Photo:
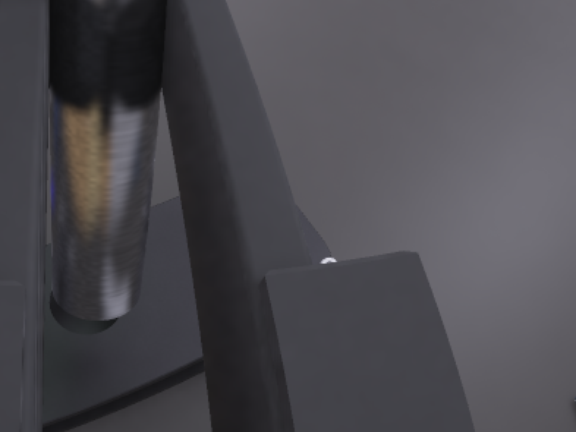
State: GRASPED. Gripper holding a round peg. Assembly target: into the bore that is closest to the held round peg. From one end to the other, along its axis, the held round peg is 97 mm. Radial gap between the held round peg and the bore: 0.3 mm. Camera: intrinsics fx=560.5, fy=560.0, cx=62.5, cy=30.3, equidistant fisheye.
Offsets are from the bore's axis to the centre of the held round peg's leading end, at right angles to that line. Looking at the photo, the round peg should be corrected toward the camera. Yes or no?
No
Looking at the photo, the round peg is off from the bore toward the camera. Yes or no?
Yes
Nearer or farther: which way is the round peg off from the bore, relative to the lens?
Nearer
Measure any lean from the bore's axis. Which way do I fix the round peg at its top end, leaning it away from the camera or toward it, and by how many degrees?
Toward the camera, 19°
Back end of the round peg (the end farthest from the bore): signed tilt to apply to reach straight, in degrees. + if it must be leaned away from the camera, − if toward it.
-19°
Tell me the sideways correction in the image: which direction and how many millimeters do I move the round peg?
Left, 2 mm
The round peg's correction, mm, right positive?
-2 mm
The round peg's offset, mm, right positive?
2 mm
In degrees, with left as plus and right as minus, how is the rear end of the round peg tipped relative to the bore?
+2°
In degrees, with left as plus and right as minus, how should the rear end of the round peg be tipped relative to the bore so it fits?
-2°
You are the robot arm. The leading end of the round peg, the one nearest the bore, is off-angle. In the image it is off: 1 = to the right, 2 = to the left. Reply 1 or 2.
1
